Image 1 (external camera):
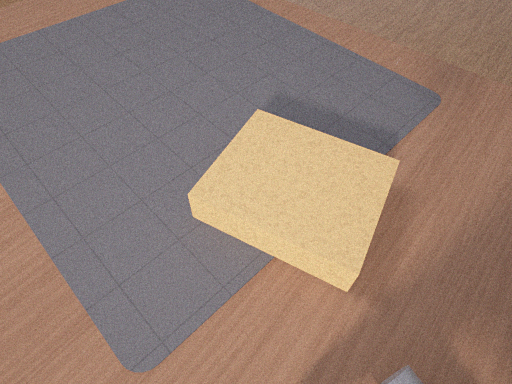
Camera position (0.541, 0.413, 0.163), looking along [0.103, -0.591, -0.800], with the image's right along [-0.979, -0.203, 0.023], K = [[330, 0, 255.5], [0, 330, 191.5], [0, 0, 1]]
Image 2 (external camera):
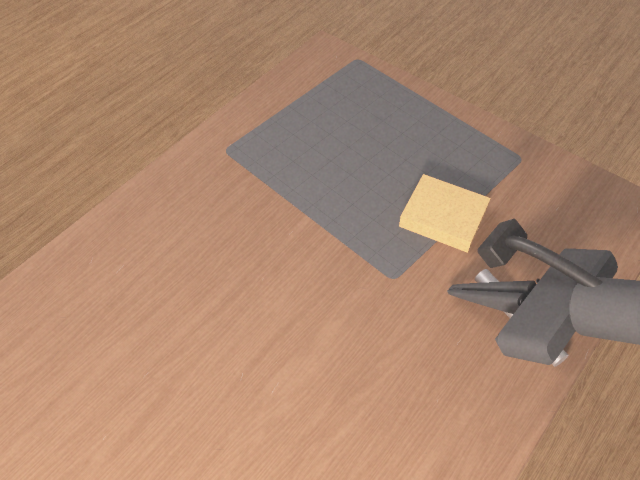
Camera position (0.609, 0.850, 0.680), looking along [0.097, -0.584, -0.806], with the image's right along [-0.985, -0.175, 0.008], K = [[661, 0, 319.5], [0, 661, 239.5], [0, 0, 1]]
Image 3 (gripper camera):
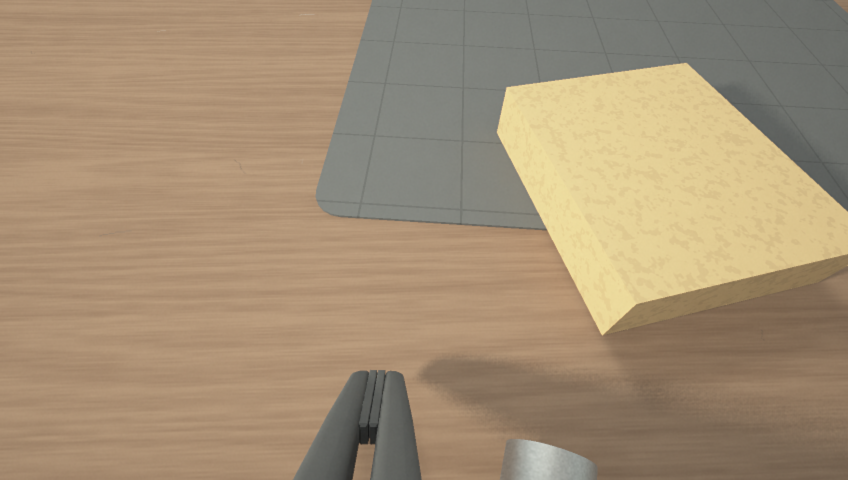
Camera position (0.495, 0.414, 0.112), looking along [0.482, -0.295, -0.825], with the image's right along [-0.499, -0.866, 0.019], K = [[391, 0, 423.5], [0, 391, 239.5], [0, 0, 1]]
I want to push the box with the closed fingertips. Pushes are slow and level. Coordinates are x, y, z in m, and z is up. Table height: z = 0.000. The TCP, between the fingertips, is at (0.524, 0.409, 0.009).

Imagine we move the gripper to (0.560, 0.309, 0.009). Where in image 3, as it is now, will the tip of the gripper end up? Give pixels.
(575, 158)

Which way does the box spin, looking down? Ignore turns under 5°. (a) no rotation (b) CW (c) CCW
b

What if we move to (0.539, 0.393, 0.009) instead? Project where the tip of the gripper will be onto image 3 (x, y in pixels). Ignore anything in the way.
(405, 303)
